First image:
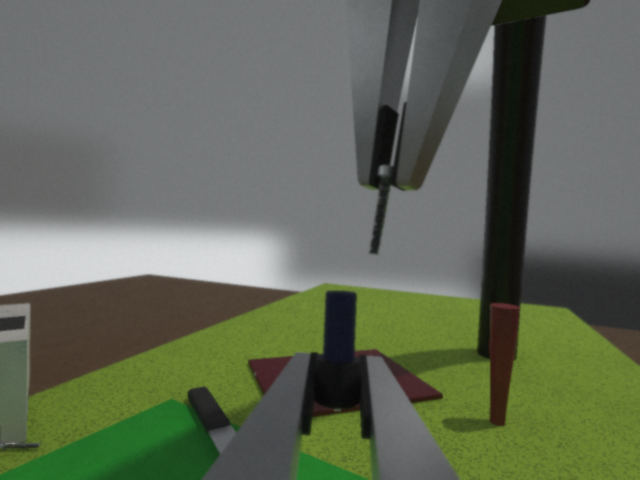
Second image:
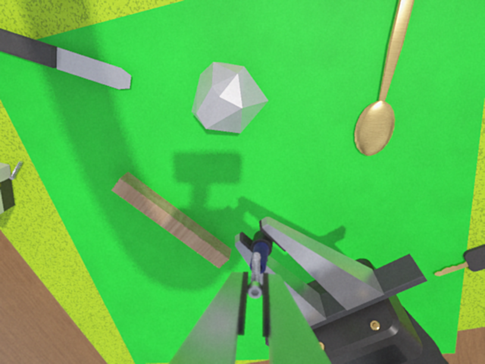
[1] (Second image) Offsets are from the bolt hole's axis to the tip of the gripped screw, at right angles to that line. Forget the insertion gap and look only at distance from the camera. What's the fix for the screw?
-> Move it away from the camera.
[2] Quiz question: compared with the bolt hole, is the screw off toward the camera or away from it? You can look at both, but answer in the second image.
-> Toward it
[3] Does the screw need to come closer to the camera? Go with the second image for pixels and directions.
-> No.
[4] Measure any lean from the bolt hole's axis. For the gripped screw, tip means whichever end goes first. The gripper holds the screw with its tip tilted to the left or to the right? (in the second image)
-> The tip is tilted to the left.
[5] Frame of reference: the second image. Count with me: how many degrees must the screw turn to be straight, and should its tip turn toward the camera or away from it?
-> 5 degrees, toward the camera.
